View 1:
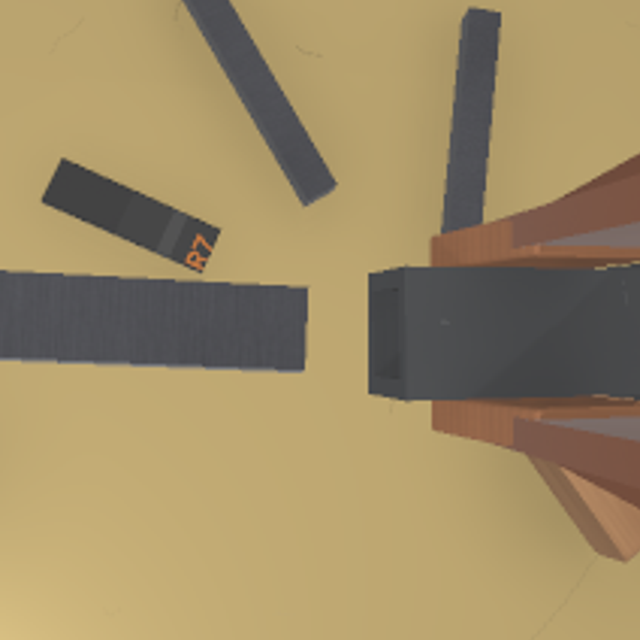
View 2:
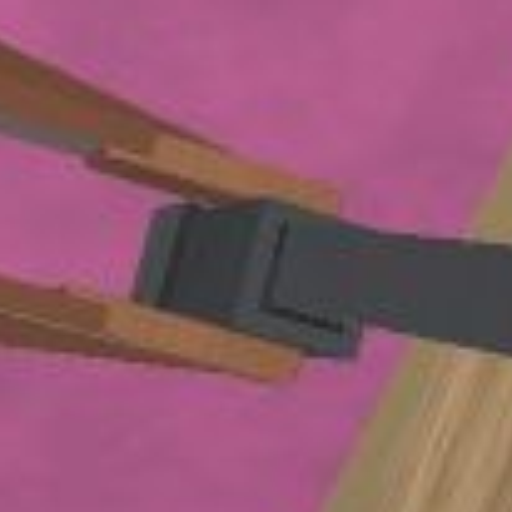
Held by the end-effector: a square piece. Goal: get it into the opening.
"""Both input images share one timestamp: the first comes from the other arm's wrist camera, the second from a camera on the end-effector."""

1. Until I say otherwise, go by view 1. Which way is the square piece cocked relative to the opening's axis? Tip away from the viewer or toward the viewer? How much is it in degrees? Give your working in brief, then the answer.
If it were straight, the square piece would be seen about 78° from end-on
It's seen about 86° from end-on
Its back end leans 86 - 78 = 8° away from the viewer, so its tip points toward the viewer
So: toward, 8°

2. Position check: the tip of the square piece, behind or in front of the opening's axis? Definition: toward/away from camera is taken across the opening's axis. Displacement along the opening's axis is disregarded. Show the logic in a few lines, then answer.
View 1: tip at (303, 331), opening at (385, 333)
View 2: tip at (317, 272), opening at (312, 278)
Let g be the gap along the axis, d the offset away from view 1's camera, and s the offset downward in view 1
s ≈ -0.4 mm
In view 1 it looks 11.4 mm out along the axis: 0.96 g + 0.29 d = 11.4
In view 2 it looks 0.8 mm out along the axis: 0.31 g + 0.9 d + 0.32 s = 0.8
Solving: g = 12.9 mm, d = -3.4 mm
So: in front

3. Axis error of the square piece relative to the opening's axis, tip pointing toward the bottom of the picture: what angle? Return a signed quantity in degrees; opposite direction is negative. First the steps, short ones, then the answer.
Tip at (303, 331)
30 mm back along its center line: (79, 320)
If it were straight, that would be at (77, 333)
The difference has a component of 12.4 px toward the top of the picture
At about 7.62 px/mm, that's 12.4 / 7.62 = 1.6 mm
Its back end leans asin(1.6 / 30) = 3° that way, so its tip points toward the bottom of the picture
So: 3

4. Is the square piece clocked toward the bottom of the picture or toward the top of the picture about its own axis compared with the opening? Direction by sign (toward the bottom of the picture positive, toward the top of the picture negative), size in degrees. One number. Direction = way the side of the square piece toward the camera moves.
-4
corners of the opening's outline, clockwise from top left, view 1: (373, 291), (398, 288), (399, 379), (374, 376)
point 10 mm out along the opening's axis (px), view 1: (318, 334)
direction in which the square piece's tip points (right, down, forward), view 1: [0.99, 0.05, 0.15]
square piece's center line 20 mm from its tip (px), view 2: (388, 284)
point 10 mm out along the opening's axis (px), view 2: (335, 277)
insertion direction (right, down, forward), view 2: [-0.41, -0.01, 0.91]
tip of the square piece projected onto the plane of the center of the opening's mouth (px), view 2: (288, 274)
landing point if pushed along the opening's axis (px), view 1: (392, 330)

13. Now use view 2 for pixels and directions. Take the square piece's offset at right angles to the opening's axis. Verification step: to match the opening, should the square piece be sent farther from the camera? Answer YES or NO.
YES

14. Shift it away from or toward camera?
Away
